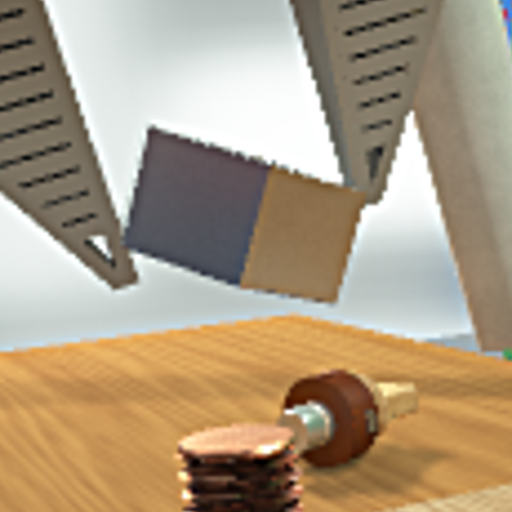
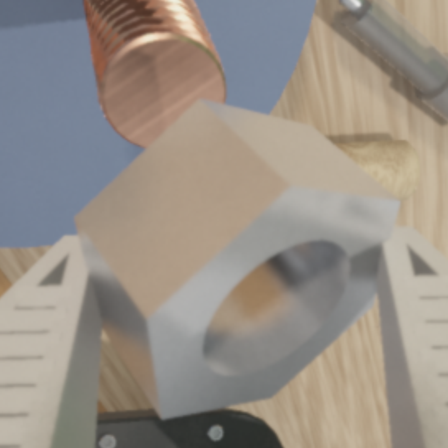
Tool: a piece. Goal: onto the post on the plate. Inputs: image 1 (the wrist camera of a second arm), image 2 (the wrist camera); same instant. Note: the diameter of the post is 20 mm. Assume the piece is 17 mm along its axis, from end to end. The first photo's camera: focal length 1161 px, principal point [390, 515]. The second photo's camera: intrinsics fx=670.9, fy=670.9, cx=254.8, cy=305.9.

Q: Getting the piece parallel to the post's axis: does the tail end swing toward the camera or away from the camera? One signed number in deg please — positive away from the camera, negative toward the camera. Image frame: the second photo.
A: -8
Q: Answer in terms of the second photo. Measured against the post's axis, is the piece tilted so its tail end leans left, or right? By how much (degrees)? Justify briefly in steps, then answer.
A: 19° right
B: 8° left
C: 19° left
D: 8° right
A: Leading end at [203, 224]
10 mm back along its center line: [245, 273]
If it were straight, that would be at [218, 277]
The difference has a component of 27.2 px right
At about 8.43 px/mm, that's 27.2 / 8.43 = 3.2 mm
Its tail end leans asin(3.2 / 10) = 19° that way, so its leading end points left
=> A
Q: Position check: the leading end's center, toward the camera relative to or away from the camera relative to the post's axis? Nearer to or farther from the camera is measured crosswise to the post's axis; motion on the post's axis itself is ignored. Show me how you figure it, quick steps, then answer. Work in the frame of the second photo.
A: The second photo: leading end at [203, 224], post at [165, 97]
The first photo: leading end at [224, 268], post at [237, 438]
Let g be the gap along the axis, d the offset away from the second photo's camera, and s the offset to the right in the second photo
s ≈ -0.1 mm
In the second photo it looks 16.0 mm out along the axis: 0.49 g + 0.87 d = 16.0
In the first photo it looks 25.8 mm out along the axis: 0.97 g - 0.22 d + 0.06 s = 25.8
Solving: g = 27.3 mm, d = 3.0 mm
=> away
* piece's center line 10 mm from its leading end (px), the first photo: [241, 203]
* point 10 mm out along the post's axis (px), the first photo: [230, 376]
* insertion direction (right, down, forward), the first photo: [0.06, 0.95, 0.30]
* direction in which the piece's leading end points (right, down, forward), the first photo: [-0.29, 0.92, 0.27]
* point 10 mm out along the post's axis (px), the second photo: [176, 132]
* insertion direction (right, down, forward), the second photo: [-0.24, -0.70, 0.67]
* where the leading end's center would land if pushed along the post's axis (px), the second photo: [170, 114]
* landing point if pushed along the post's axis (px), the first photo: [242, 441]
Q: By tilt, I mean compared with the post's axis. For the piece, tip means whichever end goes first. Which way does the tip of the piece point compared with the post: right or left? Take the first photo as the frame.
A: Left
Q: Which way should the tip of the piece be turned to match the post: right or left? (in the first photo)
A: Right
